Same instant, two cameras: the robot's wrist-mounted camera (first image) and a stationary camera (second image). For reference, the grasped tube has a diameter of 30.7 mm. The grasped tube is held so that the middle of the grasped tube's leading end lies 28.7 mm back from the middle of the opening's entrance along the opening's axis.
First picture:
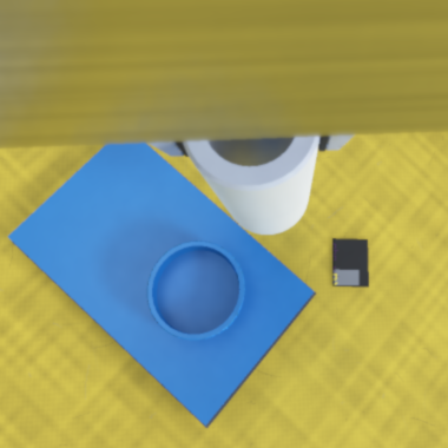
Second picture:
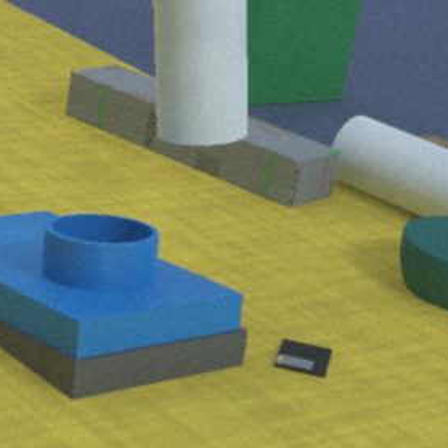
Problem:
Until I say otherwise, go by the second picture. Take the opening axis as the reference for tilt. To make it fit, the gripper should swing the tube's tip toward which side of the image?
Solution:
Left
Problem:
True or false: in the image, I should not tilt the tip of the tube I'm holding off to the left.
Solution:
False
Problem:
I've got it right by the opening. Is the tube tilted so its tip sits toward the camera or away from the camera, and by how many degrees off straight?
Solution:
Tip away from the camera, 2.7°
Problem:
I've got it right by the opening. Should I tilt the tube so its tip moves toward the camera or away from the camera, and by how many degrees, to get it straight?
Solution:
Tip toward the camera, 2.7°
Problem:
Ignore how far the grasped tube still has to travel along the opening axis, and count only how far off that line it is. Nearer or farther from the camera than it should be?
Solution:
farther
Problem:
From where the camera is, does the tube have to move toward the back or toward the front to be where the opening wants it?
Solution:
front
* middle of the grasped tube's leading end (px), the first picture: (267, 193)
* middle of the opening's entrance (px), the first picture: (196, 288)
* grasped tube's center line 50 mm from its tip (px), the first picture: (260, 161)
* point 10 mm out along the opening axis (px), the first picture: (194, 286)
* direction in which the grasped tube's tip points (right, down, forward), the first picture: [-0.01, 0.26, 0.97]
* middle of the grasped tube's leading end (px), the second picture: (202, 133)
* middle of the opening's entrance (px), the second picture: (102, 228)
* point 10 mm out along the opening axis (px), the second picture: (104, 199)
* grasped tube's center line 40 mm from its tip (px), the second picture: (200, 14)
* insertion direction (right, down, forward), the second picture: [-0.09, 0.92, 0.39]
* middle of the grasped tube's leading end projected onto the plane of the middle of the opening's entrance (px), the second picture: (195, 215)
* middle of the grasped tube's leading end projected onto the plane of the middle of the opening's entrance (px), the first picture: (263, 209)
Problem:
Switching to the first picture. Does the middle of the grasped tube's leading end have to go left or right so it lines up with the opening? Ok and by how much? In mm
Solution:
left, 26 mm
